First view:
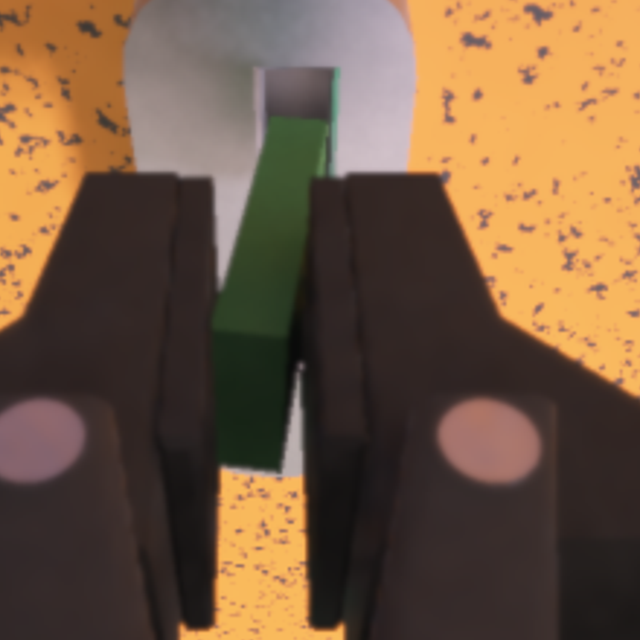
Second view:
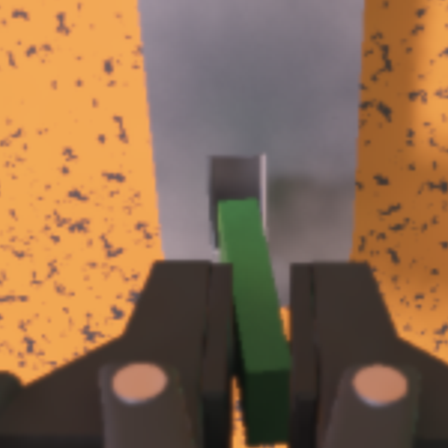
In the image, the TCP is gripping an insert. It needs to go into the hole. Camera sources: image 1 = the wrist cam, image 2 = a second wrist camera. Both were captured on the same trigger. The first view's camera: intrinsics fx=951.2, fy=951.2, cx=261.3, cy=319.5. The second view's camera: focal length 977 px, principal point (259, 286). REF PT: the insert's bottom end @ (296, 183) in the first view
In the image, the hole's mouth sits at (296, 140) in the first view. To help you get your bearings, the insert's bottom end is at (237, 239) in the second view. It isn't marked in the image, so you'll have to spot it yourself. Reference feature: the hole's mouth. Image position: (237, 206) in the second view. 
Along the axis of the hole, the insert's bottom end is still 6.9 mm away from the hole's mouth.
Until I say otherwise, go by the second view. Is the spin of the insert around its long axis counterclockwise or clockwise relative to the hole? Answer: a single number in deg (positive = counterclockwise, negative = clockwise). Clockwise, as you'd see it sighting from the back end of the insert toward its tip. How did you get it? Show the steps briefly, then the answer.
Across its tip, its midline runs from (218, 240) to (256, 237)
Matched to the hole, that would run from (218, 241) to (256, 237)
So it's rolled about 1° clockwise
Answer: -1

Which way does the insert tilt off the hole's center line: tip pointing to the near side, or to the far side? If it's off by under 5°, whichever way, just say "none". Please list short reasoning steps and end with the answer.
If it were straight, the insert would be seen about 35° from end-on
It's seen about 42° from end-on
Its back end leans 42 - 35 = 7° to the far side, so its tip points to the near side
Answer: Near side

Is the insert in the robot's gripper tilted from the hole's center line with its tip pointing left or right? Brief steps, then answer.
Tip at (237, 239)
20 mm back along its center line: (259, 357)
If it were straight, that would be at (237, 344)
The difference has a component of 21.4 px right
At about 9.12 px/mm, that's 21.4 / 9.12 = 2.3 mm
Its back end leans asin(2.3 / 20) = 7° that way, so its tip points left
Answer: Left

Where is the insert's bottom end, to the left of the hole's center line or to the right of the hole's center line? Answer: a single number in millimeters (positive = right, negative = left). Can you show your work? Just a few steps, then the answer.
Tip at (237, 239), hole at (237, 206)
Gap along the axis ≈ 6.9 mm
Pushed straight in, it lands at (237, 209)
Its miss has a component of 0.2 px right
Scale that way ≈ 7.66 px/mm
Offset = 0.2 / 7.66 = 0.0 mm
Answer: 0.0
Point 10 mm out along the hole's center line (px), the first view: (296, 209)
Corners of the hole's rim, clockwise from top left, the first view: (259, 72), (334, 71), (329, 200), (263, 200)
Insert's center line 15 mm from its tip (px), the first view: (273, 288)
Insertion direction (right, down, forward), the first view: [0.03, -0.72, 0.69]
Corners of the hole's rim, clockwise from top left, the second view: (209, 159), (261, 157), (263, 250), (215, 251)
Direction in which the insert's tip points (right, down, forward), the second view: [-0.13, -0.69, 0.71]
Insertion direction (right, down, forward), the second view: [-0.02, -0.61, 0.79]
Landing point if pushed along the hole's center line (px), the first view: (296, 136)

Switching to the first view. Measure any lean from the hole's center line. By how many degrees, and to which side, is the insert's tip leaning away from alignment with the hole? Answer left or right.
7 degrees, right

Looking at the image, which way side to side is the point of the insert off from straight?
Right

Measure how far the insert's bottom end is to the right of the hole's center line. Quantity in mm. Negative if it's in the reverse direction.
0.0
